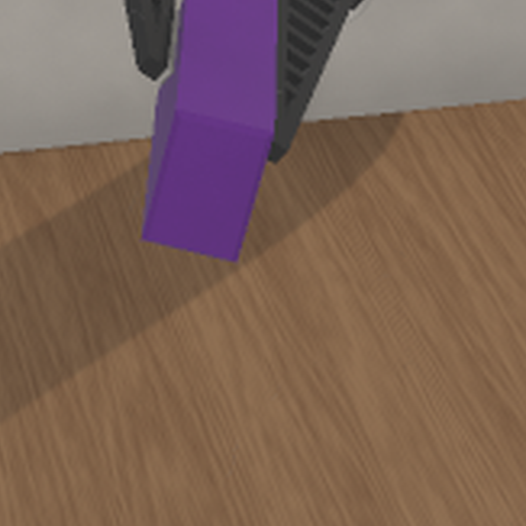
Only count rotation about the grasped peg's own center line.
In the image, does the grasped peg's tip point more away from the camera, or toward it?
toward
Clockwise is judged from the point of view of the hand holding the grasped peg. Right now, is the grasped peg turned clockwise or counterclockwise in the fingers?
clockwise
